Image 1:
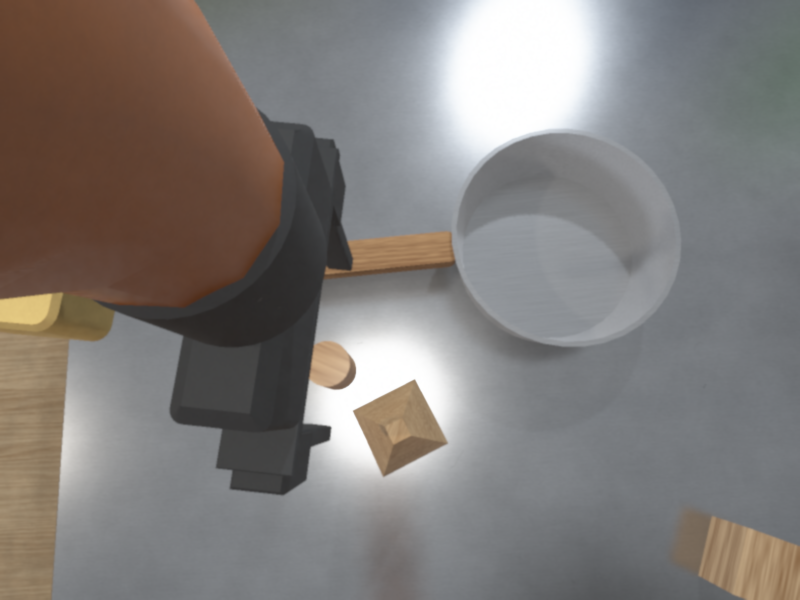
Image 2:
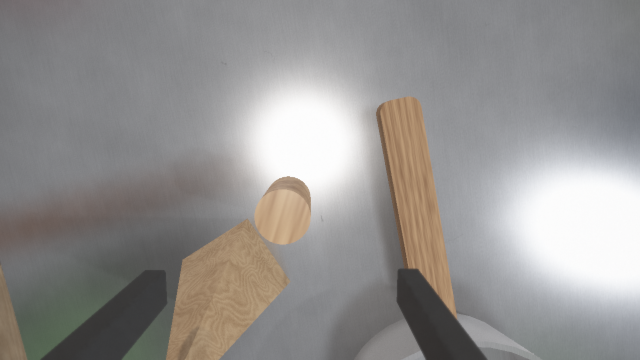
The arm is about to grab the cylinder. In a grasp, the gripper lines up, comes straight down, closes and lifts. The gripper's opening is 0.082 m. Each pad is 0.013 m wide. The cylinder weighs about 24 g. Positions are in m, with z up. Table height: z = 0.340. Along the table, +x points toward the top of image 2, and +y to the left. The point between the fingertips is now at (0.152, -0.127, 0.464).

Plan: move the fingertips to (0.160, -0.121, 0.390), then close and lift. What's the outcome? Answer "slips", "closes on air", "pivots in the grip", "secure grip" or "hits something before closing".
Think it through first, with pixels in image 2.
Open fingertips: (204, 218) and (355, 217)
Their height above the table: 0.050 m
Way in: clear.
The fingers overlap it by 0.008 m from their tips.
Width at the pads: 0.028 m
Once gripped, the pads press on it head-on.
Weight: about 24 g
Center of mass: (286, 206), 0.002 m horizontally from the middle of where it's gripped
The pads can hold that.
Answer: secure grip

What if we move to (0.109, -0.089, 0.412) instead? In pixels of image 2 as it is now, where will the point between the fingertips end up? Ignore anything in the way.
(215, 326)

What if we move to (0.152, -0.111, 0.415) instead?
(255, 245)

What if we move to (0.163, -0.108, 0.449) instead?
(236, 244)

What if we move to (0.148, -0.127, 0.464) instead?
(283, 296)

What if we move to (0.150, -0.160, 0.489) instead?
(386, 324)

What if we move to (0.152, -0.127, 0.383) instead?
(292, 228)
